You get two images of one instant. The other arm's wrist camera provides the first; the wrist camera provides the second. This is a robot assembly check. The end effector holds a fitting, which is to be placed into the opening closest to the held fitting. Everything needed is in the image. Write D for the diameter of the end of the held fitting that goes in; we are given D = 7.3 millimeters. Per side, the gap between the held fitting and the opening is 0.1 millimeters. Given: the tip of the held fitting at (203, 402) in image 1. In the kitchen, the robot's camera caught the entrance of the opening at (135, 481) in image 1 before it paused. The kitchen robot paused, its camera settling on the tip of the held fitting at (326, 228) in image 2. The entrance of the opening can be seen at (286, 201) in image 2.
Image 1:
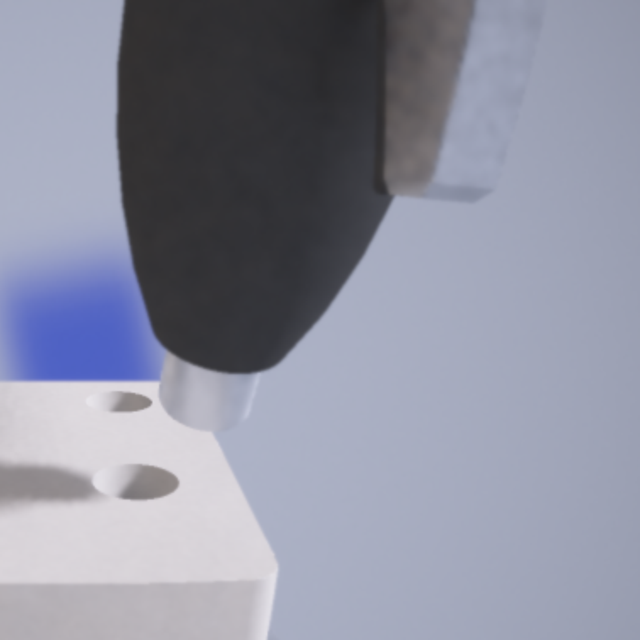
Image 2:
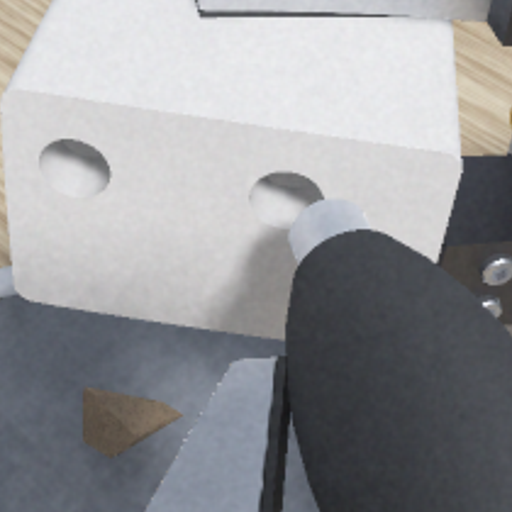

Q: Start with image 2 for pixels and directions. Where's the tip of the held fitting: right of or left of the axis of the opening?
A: right
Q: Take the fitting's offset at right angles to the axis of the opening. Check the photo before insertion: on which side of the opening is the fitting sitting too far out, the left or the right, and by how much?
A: The right, 4.0 mm
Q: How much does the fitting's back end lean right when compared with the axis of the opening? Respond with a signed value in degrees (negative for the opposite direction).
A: 20
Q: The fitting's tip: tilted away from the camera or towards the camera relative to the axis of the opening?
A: away
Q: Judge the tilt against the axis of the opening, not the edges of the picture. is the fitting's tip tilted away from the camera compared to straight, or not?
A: yes
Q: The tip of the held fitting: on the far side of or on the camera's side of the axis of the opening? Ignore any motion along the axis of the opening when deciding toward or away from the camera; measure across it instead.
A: camera's side
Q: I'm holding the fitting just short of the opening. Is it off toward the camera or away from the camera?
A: It's off toward the camera.
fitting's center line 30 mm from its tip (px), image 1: (284, 7)
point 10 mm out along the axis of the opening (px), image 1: (139, 368)
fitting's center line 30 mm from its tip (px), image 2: (453, 485)
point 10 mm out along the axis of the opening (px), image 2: (277, 271)
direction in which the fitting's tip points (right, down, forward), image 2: [-0.37, -0.53, 0.76]
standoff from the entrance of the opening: 8.4 mm
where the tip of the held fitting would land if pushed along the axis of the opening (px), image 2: (331, 170)
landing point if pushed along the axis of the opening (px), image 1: (196, 500)
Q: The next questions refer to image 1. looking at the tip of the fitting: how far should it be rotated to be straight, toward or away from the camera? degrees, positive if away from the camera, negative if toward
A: -19°
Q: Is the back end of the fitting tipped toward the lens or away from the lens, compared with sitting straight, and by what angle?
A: Toward the lens, 19°
